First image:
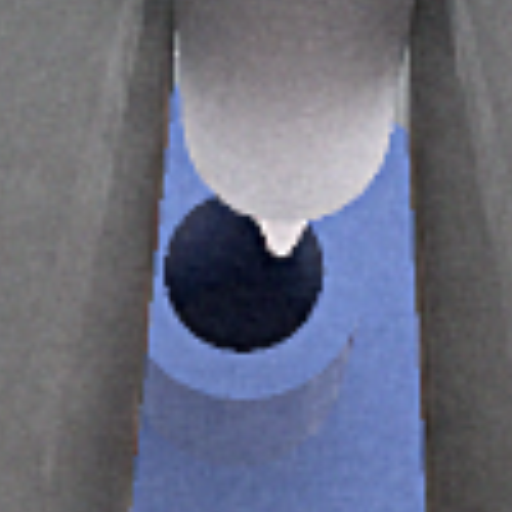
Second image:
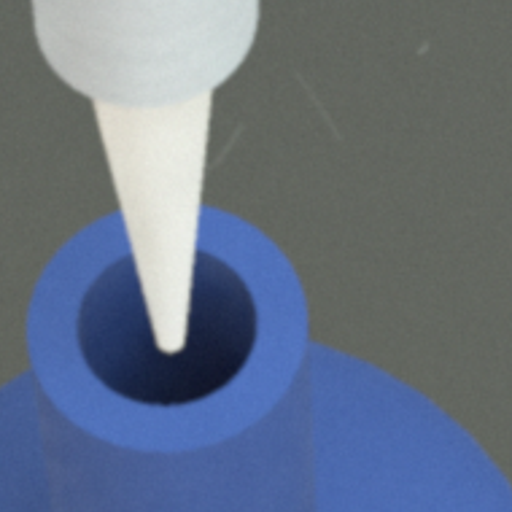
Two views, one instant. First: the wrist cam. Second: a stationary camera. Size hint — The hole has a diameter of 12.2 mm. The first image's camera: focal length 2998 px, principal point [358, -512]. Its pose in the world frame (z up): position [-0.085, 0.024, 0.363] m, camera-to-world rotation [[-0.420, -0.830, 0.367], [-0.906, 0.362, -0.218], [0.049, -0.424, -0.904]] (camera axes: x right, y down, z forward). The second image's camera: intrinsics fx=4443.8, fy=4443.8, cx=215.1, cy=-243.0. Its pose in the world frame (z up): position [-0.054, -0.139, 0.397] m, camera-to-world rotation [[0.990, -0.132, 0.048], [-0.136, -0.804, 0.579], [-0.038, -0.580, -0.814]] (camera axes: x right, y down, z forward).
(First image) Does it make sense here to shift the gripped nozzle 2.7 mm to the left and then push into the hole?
Yes. It's already straight, so go ahead.
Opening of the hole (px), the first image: [243, 270]
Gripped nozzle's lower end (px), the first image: [281, 244]
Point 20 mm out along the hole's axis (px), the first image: [247, 216]
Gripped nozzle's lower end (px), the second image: [170, 339]
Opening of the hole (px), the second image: [167, 324]
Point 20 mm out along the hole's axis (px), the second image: [152, 175]
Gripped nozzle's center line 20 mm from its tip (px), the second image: [158, 184]
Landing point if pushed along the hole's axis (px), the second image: [173, 364]
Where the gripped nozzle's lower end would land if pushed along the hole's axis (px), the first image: [280, 253]

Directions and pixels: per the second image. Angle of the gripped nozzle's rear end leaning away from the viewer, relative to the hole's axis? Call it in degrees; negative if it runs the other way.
1
